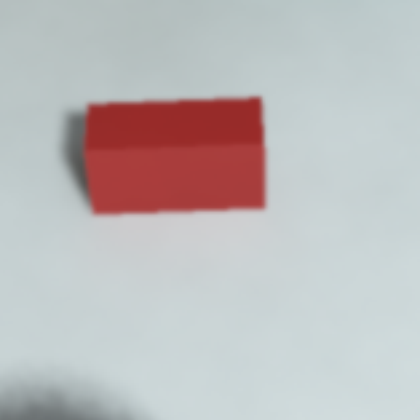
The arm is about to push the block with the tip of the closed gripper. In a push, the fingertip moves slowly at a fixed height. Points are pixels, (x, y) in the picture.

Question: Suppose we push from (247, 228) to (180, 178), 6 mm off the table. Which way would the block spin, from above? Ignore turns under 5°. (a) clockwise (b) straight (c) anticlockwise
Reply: c
